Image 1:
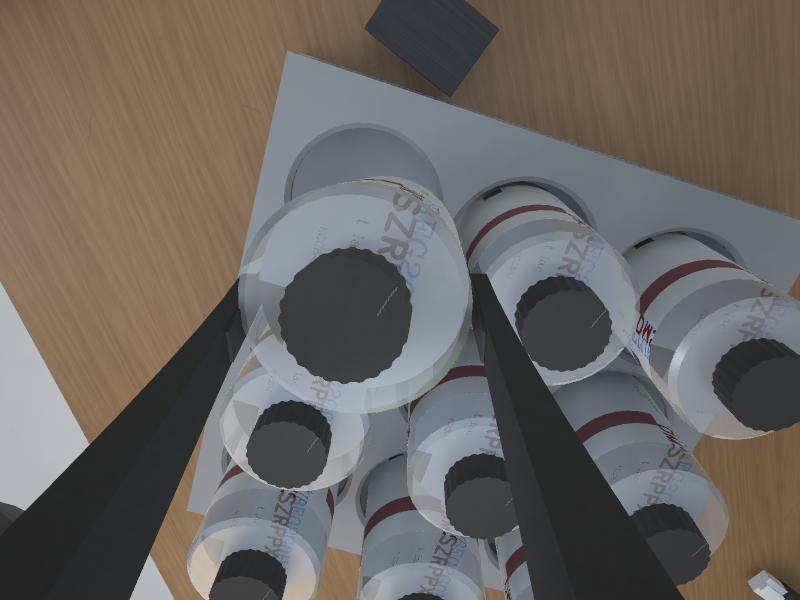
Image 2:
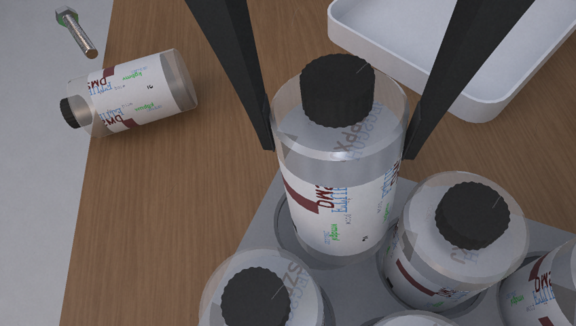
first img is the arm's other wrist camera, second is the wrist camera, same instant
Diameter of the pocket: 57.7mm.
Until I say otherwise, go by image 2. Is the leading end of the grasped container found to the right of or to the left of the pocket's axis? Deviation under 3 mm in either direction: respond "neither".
Right

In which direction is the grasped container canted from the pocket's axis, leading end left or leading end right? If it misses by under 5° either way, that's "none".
none

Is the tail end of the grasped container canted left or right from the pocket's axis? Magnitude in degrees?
Left, 2°

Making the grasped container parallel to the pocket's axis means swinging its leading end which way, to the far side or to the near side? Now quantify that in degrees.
Far side, 8°

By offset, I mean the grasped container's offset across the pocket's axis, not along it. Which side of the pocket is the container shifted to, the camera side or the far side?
The camera side, 10.6 mm.

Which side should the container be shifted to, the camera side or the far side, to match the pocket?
The far side, 10.6 mm.

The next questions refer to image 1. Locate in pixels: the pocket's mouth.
[363, 205]

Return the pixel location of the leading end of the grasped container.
[387, 247]

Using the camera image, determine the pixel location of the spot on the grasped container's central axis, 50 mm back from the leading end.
[372, 273]

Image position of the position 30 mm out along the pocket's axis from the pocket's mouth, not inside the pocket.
[356, 224]

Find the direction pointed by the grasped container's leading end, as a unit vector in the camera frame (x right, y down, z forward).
[0.06, -0.23, 0.97]

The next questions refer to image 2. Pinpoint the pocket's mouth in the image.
[323, 219]

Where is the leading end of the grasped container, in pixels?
[340, 222]

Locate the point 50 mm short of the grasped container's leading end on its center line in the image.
[338, 165]

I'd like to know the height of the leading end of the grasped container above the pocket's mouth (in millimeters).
23.2 mm

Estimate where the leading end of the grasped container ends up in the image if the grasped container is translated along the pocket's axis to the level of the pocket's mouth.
[339, 236]

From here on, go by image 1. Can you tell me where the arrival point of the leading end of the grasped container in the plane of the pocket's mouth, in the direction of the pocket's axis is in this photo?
[390, 230]

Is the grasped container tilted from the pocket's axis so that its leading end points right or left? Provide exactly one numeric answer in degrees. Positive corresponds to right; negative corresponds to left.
2

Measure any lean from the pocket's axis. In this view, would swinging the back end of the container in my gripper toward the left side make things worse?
Yes
